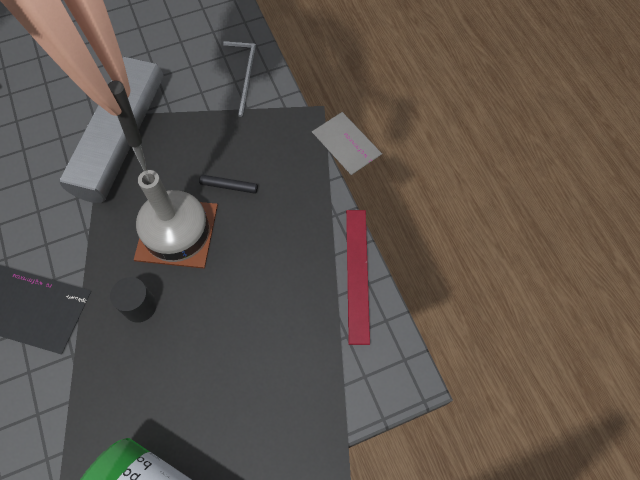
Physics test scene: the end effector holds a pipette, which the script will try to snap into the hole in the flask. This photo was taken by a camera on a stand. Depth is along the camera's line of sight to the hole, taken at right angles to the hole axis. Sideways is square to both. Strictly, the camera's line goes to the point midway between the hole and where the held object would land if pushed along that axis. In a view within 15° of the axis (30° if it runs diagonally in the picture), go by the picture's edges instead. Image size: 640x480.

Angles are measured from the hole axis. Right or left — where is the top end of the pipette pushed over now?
It is pushed over to the right.

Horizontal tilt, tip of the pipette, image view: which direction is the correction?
Right

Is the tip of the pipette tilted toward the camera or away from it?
away

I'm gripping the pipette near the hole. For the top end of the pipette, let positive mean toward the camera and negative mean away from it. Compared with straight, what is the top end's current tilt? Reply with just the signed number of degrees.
5

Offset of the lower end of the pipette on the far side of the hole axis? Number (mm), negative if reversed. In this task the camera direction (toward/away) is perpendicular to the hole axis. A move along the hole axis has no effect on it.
-2.1

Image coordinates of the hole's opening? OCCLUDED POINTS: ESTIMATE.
[148, 179]

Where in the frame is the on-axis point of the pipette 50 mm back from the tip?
[135, 143]

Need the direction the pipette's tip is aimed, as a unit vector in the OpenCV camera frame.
[-0.11, 0.37, 0.92]

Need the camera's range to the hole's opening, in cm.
42.5 cm

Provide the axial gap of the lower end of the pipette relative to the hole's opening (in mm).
1.2 mm

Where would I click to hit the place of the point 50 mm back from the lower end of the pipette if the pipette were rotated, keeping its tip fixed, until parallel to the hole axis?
[127, 140]

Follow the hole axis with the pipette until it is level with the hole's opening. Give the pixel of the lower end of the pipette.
[149, 181]

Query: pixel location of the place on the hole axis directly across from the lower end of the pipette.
[147, 178]

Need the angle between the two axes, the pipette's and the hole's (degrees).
6 degrees

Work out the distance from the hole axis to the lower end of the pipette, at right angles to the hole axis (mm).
2.1 mm
